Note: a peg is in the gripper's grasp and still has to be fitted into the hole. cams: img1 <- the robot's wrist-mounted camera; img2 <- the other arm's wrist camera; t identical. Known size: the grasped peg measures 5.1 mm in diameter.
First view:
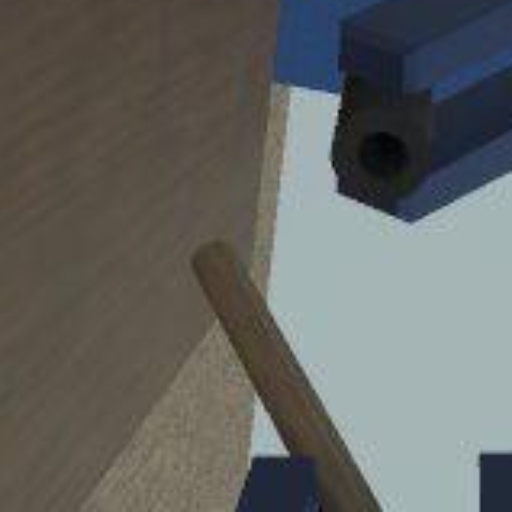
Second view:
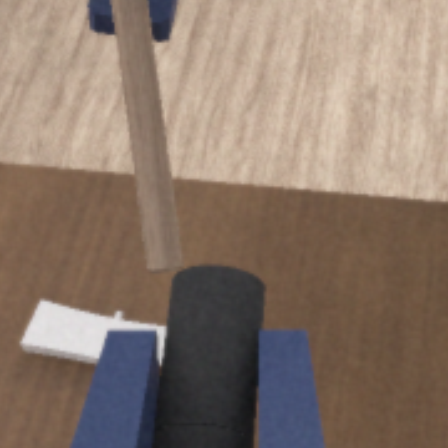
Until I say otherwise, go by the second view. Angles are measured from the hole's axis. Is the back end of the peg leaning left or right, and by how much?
Left, 14°
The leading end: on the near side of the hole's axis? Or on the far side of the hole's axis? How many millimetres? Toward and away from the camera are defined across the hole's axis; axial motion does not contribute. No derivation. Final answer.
far side, 18.4 mm
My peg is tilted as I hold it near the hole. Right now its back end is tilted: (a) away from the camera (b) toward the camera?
b
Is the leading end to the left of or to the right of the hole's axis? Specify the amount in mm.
left, 6.9 mm
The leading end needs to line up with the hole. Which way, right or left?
right
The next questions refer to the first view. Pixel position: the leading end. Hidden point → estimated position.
[211, 256]
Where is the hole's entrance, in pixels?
[381, 156]
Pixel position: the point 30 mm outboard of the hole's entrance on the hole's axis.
[366, 278]
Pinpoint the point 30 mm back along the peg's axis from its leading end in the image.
[313, 443]
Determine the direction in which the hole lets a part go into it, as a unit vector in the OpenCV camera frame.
[0.00, -0.49, 0.87]
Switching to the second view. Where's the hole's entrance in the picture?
[218, 285]
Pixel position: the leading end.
[166, 272]
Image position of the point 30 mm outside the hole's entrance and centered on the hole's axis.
[239, 82]
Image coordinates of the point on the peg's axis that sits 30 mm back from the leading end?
[137, 59]
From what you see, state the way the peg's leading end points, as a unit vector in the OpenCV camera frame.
[0.14, 0.99, -0.01]
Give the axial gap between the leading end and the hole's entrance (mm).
9.6 mm
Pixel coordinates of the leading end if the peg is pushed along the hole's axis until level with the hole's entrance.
[158, 336]
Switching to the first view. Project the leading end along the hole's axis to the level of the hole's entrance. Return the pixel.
[224, 219]
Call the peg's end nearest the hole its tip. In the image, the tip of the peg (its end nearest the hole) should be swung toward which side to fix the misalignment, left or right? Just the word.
right
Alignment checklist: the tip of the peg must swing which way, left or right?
right
